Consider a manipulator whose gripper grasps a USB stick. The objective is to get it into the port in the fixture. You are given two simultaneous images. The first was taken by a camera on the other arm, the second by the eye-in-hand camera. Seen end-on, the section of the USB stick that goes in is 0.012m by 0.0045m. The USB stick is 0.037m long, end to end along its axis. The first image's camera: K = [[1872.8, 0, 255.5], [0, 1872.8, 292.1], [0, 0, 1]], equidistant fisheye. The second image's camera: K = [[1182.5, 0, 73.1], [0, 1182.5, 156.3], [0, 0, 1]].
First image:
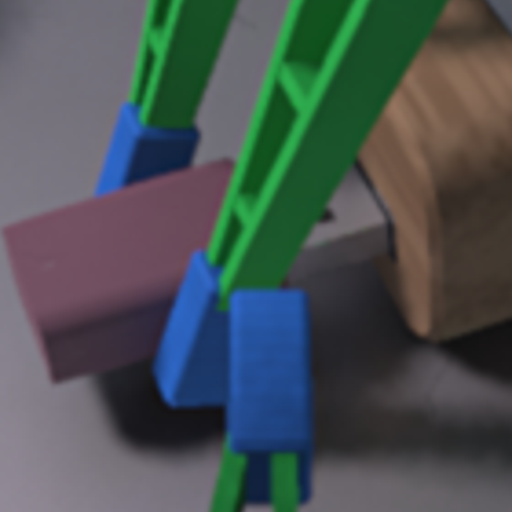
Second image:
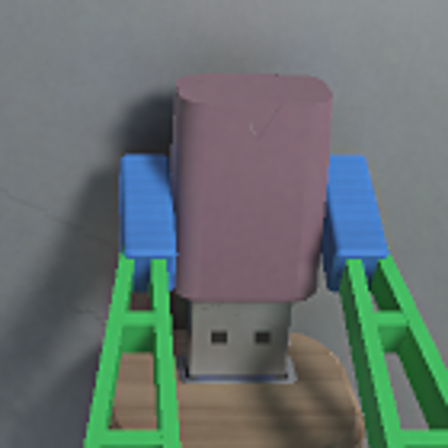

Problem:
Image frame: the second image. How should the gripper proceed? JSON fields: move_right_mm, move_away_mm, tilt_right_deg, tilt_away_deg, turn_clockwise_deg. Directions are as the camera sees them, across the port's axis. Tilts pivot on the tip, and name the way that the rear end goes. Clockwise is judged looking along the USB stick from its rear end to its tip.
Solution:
{"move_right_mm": 0.0, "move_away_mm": 0.0, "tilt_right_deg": 0, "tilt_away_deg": 0, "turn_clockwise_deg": 0}
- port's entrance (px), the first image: [370, 199]
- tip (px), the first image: [368, 199]
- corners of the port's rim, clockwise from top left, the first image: [346, 143], [393, 221], [394, 256], [349, 179]
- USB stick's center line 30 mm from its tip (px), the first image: [91, 285]
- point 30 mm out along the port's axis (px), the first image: [93, 286]
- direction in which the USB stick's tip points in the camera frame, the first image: [0.94, -0.30, 0.17]
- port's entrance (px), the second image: [235, 368]
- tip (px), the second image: [235, 367]
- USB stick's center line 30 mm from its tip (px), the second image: [249, 144]
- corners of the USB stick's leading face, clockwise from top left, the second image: [186, 357], [280, 357], [286, 377], [189, 377]
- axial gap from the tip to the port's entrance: 0 mm
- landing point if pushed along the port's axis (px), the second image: [235, 368]
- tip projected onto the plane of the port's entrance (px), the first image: [370, 199]
